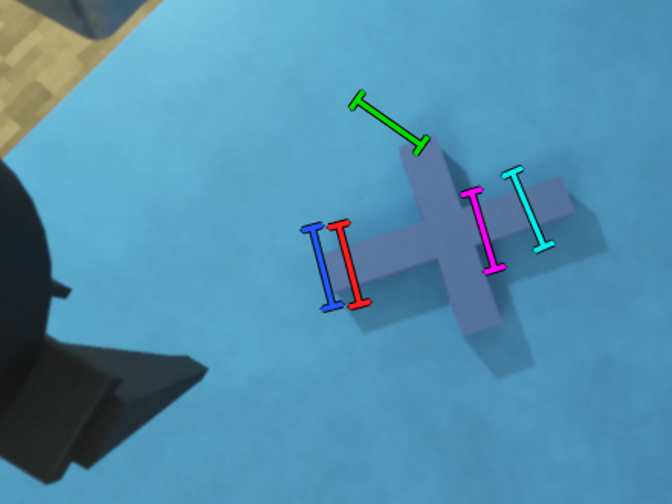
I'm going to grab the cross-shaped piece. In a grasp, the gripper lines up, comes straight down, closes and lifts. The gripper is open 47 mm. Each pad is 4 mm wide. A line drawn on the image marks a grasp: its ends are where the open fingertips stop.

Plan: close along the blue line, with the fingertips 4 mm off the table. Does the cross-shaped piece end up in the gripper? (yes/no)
no
